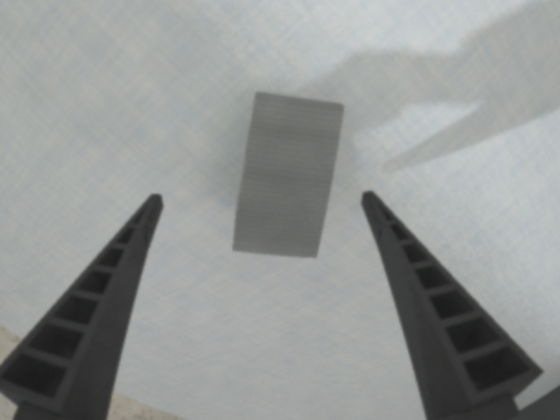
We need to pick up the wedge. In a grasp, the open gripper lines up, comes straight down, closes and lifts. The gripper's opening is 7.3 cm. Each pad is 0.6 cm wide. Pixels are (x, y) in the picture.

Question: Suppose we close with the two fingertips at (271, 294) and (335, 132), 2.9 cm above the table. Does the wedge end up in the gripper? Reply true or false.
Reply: false
